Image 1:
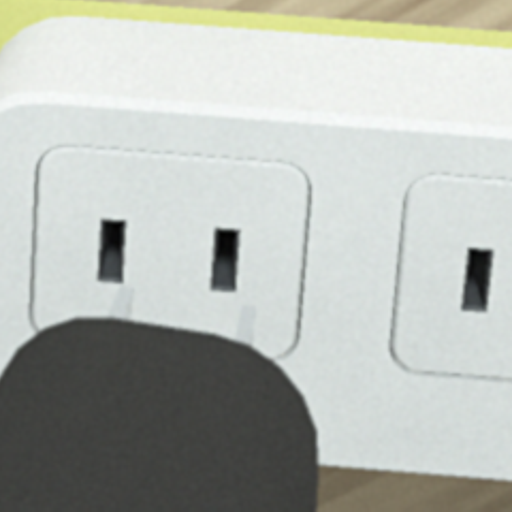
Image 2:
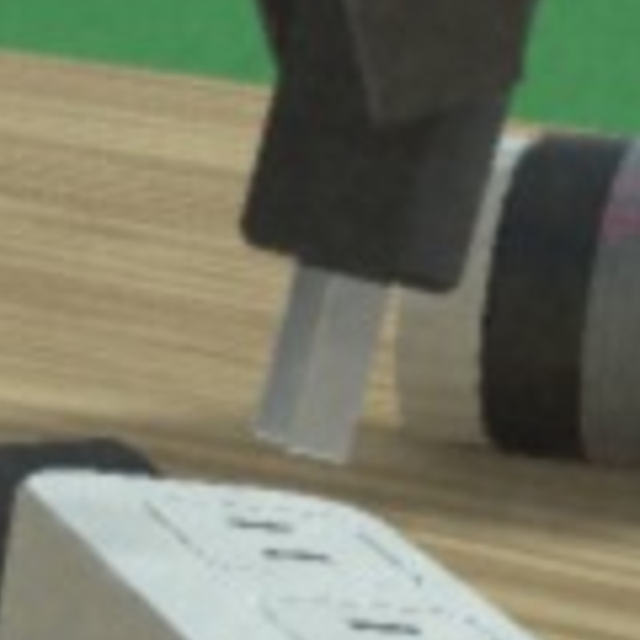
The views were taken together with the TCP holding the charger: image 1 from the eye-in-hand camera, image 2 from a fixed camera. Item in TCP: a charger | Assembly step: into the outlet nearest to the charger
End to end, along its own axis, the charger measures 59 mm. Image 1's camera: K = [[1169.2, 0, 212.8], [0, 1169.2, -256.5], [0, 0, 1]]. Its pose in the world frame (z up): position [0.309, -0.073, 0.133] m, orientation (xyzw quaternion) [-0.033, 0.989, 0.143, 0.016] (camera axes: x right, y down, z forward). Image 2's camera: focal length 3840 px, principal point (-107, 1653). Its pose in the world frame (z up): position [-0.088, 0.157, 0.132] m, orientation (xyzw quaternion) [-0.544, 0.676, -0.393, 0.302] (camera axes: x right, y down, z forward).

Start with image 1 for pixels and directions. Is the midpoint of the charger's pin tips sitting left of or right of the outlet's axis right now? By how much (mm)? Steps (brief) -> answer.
Tip at (185, 324), outlet at (168, 255)
Gap along the axis ≈ 10.4 mm
Pushed straight in, it lands at (190, 263)
Its miss has a component of 22.9 px right
Scale that way ≈ 8.95 px/mm
Offset = 22.9 / 8.95 = 2.6 mm
Final answer: right, 2.6 mm
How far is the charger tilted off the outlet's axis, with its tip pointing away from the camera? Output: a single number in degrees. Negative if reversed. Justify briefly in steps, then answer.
If it were straight, the charger would be seen about 36° from end-on
It's seen about 29° from end-on
Its rear end leans 36 - 29 = 7° toward the camera, so its tip points away from the camera
Final answer: 7
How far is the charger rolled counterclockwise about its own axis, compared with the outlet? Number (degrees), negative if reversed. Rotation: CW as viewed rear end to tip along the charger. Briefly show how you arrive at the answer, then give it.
Across its tip, its midline runs from (118, 313) to (253, 334)
Matched to the outlet, that would run from (117, 314) to (253, 333)
So it's rolled about 1° clockwise
Final answer: -1
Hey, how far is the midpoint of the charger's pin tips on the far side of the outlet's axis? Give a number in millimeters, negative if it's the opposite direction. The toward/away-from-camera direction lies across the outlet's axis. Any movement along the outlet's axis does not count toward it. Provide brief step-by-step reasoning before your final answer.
Image 1: tip at (185, 324), outlet at (168, 255)
Image 2: tip at (296, 448), outlet at (277, 540)
Let g be the gap along the axis, d the offset away from image 1's camera, and s the offset to the right in image 1
s ≈ 2.6 mm
In image 1 it looks 6.2 mm out along the axis: 0.54 g + 0.84 d - 0.01 s = 6.2
In image 2 it looks 9.6 mm out along the axis: 0.98 g - 0.06 d - 0.19 s = 9.6
Solving: g = 10.3 mm, d = 0.8 mm
Final answer: 0.8
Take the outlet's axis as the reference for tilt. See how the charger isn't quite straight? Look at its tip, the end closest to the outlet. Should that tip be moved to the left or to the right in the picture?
Left
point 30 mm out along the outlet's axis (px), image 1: (144, 460)
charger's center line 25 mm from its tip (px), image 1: (140, 484)
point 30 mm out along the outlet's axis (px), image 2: (332, 253)
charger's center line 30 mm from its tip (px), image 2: (374, 155)
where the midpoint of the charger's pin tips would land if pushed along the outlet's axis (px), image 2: (278, 545)
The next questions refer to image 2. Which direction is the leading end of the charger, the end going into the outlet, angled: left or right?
left
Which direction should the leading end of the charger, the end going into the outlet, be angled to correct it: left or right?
right
